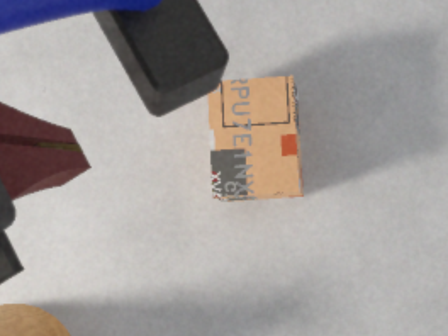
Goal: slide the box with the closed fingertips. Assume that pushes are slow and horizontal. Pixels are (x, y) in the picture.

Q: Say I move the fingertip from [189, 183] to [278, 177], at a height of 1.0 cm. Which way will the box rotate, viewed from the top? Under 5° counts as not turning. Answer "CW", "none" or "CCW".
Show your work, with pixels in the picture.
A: In the picture, it goes mostly right.
The center of mass is at [257, 140].
The push's line passes below the center of mass.
Pushing right, below the center of mass, turns it counterclockwise.
Answer: CCW
